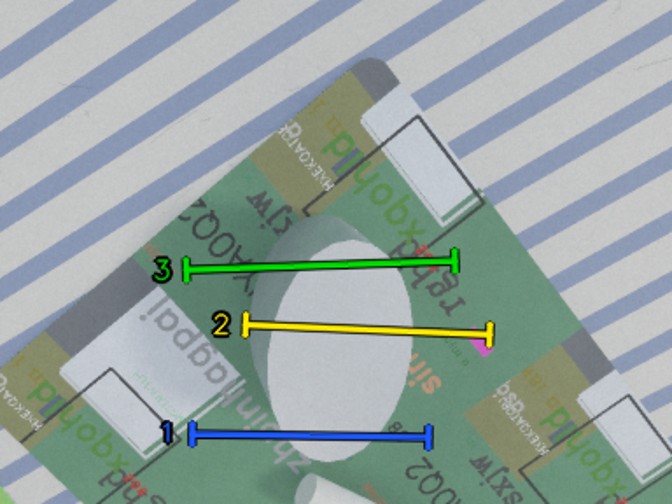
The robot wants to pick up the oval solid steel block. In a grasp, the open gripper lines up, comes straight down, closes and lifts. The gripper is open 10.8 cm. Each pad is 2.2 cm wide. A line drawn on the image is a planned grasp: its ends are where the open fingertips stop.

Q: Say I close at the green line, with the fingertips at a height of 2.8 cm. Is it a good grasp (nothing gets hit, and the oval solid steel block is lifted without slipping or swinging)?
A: No.
